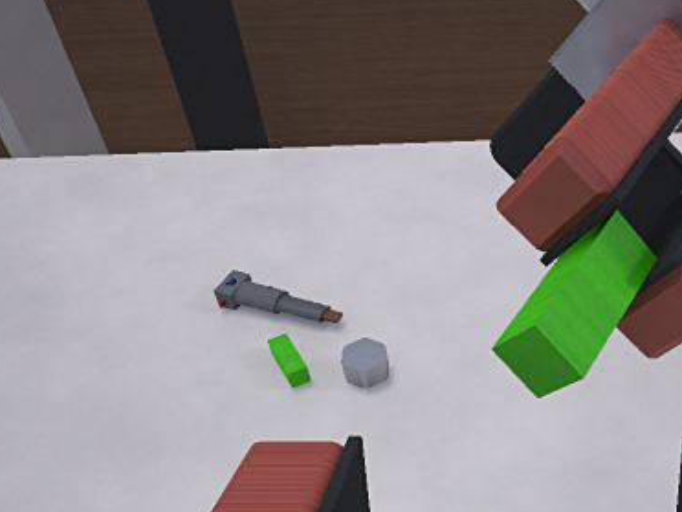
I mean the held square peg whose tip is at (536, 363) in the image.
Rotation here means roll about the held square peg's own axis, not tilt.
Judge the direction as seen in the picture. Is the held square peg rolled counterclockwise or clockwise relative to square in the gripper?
Clockwise
